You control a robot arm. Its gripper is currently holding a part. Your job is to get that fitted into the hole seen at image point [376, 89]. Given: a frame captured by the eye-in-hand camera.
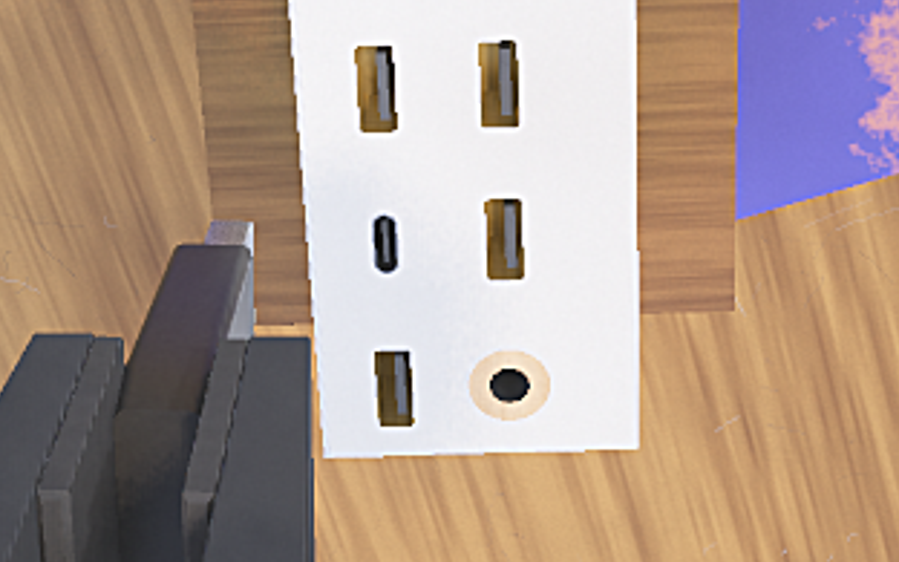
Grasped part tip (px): [232, 272]
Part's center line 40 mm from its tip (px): [160, 502]
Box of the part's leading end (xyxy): [210, 219, 254, 324]
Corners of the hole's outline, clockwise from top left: [353, 46], [393, 45], [397, 131], [359, 133]
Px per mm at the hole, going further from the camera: 6.8
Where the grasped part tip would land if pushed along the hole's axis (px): [277, 92]
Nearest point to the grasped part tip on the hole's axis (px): [357, 269]
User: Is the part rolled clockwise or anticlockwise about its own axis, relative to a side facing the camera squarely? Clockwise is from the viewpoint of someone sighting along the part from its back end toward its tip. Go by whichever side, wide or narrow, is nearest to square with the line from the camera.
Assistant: Anticlockwise
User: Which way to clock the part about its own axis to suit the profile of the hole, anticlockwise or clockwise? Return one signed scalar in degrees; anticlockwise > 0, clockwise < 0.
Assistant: 3
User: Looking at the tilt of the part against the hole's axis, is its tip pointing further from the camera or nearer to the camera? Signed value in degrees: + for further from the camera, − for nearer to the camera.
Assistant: 5
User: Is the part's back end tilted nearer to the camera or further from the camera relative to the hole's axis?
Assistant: Nearer
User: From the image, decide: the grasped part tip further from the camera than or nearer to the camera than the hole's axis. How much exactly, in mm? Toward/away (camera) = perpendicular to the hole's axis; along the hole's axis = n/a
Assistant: Further, 3 mm
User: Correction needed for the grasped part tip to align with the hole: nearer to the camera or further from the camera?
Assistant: Nearer
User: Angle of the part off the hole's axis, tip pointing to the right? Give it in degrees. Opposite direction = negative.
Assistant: 1
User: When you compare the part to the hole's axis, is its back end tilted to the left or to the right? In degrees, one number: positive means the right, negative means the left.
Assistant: -1
